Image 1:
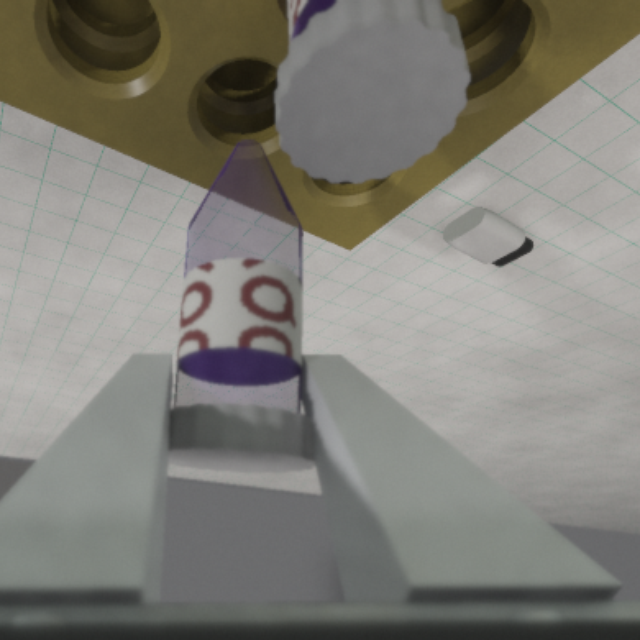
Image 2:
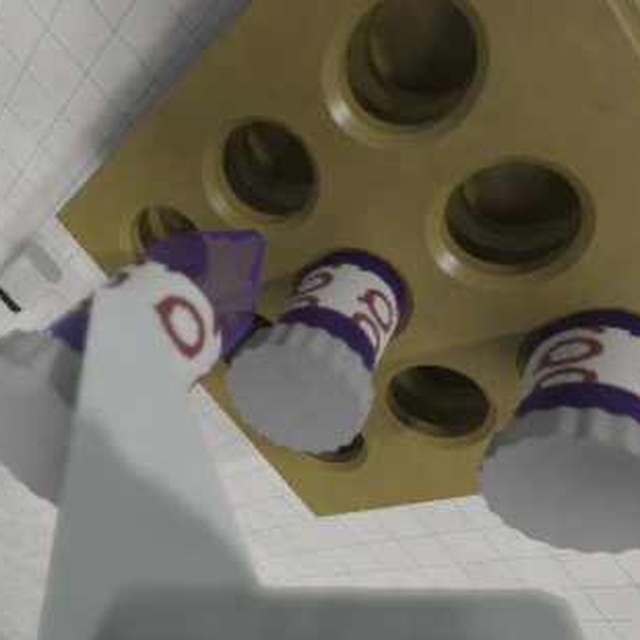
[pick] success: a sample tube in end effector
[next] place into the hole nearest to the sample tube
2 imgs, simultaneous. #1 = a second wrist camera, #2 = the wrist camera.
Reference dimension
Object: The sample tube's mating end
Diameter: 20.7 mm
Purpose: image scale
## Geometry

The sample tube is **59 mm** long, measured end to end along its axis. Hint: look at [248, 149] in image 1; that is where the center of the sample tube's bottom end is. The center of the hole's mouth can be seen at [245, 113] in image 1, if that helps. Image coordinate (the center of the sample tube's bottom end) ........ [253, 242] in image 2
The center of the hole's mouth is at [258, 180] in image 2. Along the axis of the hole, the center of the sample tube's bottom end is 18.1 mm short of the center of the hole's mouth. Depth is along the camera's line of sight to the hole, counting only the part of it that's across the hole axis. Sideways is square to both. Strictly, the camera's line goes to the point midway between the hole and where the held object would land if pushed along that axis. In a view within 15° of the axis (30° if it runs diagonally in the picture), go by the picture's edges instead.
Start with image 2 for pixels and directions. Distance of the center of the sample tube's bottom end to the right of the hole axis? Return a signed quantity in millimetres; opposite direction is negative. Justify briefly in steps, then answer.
Tip at [253, 242], hole at [258, 180]
Gap along the axis ≈ 18.1 mm
Pushed straight in, it lands at [290, 196]
Its miss has a component of 35.5 px to the right
Scale that way ≈ 5.05 px/mm
Offset = 35.5 / 5.05 = 7.0 mm
Answer: 7.0
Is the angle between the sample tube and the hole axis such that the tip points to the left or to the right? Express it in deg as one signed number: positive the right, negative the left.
6
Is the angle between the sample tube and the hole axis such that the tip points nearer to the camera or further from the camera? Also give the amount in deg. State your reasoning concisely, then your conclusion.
Tip at [253, 242]
50 mm back along its center line: [77, 398]
If it were straight, that would be at [105, 425]
The difference has a component of 1.0 px nearer to the camera
At about 3.8 px/mm, that's 1.0 / 3.8 = 0.3 mm
Its tail end leans asin(0.3 / 50) = 0° that way
Answer: 0°
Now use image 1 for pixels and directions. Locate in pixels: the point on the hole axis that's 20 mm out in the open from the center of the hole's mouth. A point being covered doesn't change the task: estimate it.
[245, 186]
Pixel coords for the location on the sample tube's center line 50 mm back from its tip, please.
[236, 404]
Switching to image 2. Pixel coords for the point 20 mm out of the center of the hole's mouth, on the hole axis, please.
[213, 229]
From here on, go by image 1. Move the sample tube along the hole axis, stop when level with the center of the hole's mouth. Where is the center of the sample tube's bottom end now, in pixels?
[248, 81]
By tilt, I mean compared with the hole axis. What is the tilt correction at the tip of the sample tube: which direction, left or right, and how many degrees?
Left, 2°
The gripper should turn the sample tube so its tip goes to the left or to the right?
So the tip goes to the left.
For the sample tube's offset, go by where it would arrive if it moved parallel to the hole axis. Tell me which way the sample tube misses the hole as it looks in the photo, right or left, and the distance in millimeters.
Right, 0.6 millimeters
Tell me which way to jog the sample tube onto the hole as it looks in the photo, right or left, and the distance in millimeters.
Left, 0.6 millimeters
